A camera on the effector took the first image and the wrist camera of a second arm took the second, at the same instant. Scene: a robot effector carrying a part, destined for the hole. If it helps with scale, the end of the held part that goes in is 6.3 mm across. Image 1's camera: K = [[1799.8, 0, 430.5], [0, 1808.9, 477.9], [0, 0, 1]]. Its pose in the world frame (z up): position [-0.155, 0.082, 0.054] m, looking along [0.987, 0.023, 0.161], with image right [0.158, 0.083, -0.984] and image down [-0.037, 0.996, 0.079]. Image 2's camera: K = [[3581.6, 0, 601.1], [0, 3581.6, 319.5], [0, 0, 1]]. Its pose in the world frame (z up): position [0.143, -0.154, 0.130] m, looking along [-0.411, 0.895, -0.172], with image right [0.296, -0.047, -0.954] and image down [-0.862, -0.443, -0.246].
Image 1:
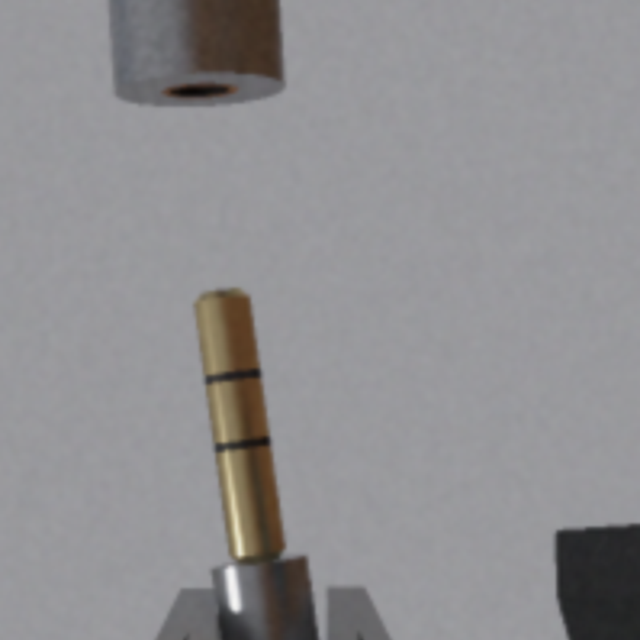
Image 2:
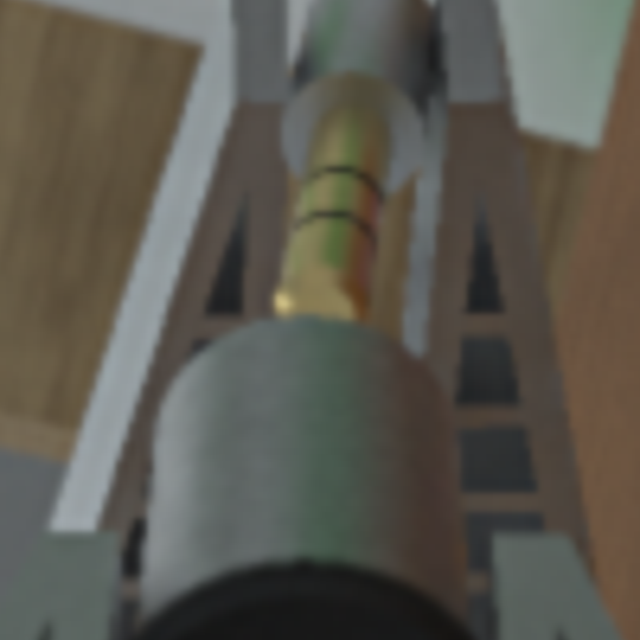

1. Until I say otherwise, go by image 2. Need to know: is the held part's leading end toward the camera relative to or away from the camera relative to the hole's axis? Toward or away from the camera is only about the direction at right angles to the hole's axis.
Away

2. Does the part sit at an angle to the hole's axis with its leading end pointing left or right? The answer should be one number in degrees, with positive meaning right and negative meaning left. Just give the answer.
-4.3
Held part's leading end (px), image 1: (220, 291)
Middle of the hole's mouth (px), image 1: (200, 90)
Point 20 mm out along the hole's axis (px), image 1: (212, 272)
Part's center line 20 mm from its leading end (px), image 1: (246, 471)
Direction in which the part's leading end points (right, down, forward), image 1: [-0.14, -0.99, -0.03]
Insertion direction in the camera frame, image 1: [-0.06, -1.00, -0.03]
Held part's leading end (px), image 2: (321, 313)
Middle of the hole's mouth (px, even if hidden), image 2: (307, 450)
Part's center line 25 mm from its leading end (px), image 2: (347, 164)
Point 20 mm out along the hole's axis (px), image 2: (309, 307)
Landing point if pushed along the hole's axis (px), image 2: (320, 472)
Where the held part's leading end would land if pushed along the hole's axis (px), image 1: (207, 87)

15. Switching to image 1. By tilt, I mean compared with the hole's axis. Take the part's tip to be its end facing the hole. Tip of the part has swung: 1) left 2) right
1

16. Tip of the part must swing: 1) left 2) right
2
